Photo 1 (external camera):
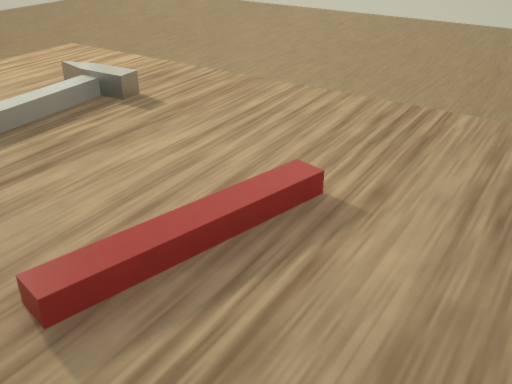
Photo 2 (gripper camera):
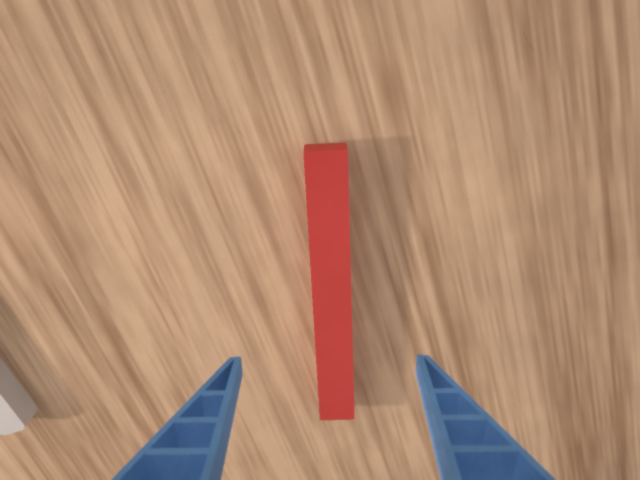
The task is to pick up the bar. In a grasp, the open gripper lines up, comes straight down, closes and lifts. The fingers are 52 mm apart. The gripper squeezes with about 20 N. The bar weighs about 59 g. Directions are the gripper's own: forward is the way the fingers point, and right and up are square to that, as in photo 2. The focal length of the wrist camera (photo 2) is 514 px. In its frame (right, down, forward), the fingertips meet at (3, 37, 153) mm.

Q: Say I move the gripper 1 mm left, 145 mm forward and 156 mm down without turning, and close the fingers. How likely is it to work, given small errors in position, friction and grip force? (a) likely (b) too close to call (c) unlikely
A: c

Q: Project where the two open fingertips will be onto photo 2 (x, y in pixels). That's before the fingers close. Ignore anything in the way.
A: (290, 418) and (366, 418)

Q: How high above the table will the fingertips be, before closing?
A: 6 mm

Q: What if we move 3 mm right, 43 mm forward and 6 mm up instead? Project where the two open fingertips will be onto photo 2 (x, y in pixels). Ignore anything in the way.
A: (266, 280) and (407, 278)

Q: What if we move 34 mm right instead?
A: (355, 364) and (530, 362)

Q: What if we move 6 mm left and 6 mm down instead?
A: (222, 382) and (394, 380)
